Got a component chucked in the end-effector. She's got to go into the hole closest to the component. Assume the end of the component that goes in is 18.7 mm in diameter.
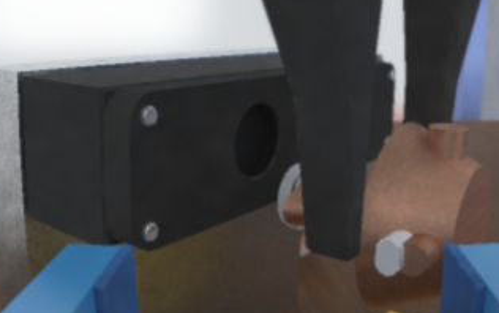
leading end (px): [295, 194]
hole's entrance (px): [258, 141]

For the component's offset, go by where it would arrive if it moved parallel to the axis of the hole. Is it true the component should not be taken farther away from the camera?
Yes

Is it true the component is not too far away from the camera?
No
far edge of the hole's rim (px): [278, 146]
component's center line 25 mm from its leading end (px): [374, 211]
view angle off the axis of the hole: 55.3°
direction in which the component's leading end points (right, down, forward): [-0.82, -0.11, 0.56]
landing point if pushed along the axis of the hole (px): [260, 186]
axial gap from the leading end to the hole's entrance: 12.2 mm
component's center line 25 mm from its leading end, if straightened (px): [374, 211]
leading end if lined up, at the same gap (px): [294, 147]
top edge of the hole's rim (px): [266, 105]
